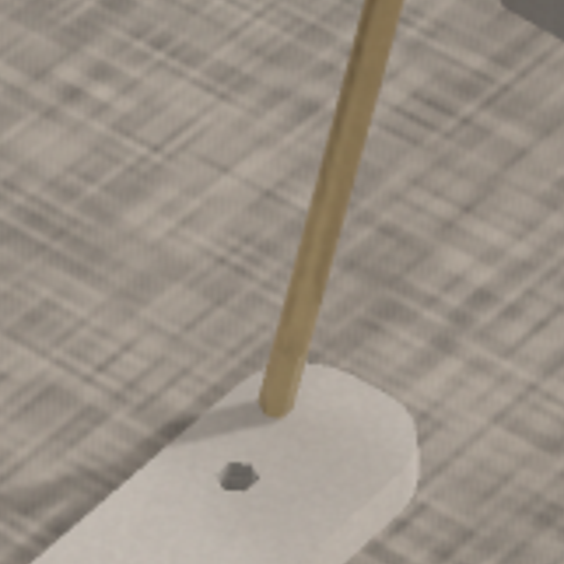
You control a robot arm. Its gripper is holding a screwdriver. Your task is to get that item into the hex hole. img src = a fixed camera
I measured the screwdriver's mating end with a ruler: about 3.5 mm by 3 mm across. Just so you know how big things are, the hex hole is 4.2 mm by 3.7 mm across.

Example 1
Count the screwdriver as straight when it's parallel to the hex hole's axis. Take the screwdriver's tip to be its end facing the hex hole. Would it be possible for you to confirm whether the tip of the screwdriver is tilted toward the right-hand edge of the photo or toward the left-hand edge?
It is tilted toward the left-hand edge.
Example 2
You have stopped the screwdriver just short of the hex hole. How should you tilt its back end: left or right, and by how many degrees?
Left, 11°
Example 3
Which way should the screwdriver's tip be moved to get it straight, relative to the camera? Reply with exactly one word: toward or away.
toward
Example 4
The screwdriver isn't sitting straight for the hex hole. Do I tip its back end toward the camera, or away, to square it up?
Away
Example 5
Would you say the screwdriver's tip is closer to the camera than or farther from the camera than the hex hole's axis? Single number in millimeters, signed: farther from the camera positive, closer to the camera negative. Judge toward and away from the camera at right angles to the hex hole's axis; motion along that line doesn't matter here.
8.9
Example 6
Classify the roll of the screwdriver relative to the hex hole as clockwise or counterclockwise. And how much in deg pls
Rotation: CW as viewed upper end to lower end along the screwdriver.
Hard to tell from this view: somewhere between 14° clockwise and 18° counterclockwise. I'd look again from closer, or from another side.
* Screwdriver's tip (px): (274, 406)
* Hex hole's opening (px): (237, 476)
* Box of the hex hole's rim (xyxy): [216, 462, 258, 491]
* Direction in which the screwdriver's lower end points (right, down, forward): [-0.17, 0.66, 0.73]
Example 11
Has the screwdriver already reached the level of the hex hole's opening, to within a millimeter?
Yes
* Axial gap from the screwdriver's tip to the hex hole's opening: 0.5 mm
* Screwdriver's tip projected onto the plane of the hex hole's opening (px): (275, 409)
